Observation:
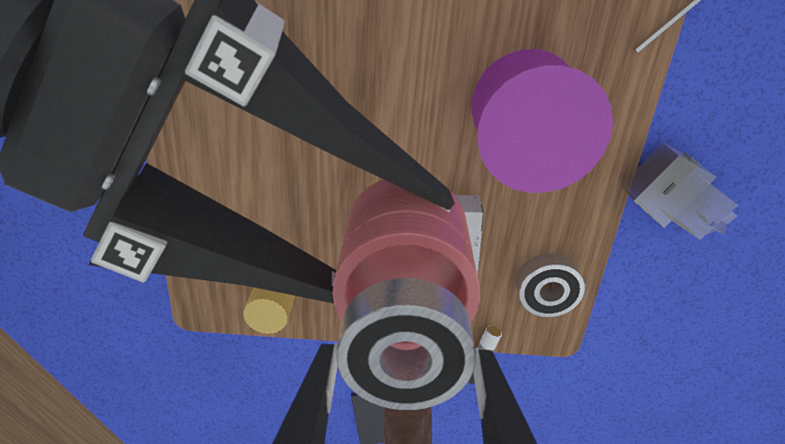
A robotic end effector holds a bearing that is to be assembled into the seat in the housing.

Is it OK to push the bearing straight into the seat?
Yes. It's lined up and straight, so guide it straight in.

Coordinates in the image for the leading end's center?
[406, 331]

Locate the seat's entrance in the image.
[406, 297]

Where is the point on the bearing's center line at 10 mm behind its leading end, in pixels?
[405, 354]

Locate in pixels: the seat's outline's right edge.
[466, 297]

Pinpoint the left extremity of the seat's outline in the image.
[346, 296]

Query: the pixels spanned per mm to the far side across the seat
2.5

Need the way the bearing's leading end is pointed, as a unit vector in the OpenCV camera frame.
[0.03, -0.48, 0.88]

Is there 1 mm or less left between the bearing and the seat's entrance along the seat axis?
no

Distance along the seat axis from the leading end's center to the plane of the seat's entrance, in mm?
17 mm

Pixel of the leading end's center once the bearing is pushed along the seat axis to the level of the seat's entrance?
[406, 297]
